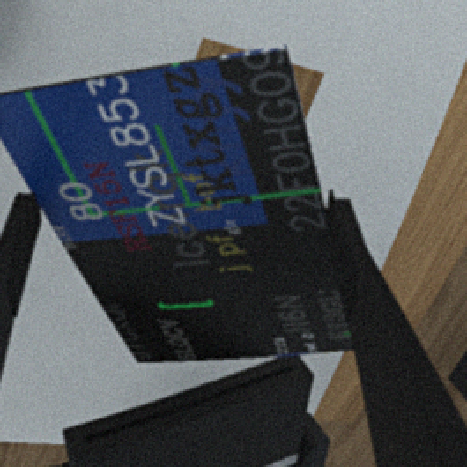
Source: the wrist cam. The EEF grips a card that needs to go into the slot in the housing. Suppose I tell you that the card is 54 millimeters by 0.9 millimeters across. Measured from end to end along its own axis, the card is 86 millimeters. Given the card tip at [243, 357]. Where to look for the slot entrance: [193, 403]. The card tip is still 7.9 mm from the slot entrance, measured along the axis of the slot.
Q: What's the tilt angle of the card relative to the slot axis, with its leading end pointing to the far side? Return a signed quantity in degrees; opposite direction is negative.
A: 10

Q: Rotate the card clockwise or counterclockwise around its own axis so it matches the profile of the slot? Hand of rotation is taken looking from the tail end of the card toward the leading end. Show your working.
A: Across its leading end, its midline runs from [143, 362] to [350, 349]
Matched to the slot, that would run from [150, 410] to [332, 303]
So it's rolled about 33° clockwise
Answer: counterclockwise

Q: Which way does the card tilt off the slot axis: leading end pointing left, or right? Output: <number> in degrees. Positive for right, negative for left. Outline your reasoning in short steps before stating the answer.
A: Leading end at [243, 357]
50 mm back along its center line: [183, 221]
If it were straight, that would be at [259, 189]
The difference has a component of 73.1 px left
At about 5.17 px/mm, that's 73.1 / 5.17 = 14.1 mm
Its tail end leans asin(14.1 / 50) = 16° that way, so its leading end points right
Answer: 16

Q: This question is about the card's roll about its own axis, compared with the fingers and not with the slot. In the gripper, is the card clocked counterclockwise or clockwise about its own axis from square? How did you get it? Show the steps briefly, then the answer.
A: Across its leading end, its midline runs from [143, 362] to [350, 349]
Square in the fingers, that would run from [142, 372] to [349, 338]
So it's rolled about 7° clockwise
Answer: clockwise

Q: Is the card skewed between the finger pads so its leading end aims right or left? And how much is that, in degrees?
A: right, 17°

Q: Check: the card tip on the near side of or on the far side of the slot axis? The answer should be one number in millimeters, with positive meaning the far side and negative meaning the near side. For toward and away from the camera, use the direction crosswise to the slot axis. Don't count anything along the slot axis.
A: 9.0

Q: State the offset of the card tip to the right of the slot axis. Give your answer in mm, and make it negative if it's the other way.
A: 11.3
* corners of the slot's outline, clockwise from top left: [85, 435], [288, 365], [291, 370], [88, 441]
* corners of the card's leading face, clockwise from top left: [143, 360], [350, 348], [350, 351], [143, 363]
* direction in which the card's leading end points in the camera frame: [0.26, 0.74, 0.61]
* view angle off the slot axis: 38°
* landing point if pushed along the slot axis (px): [241, 378]
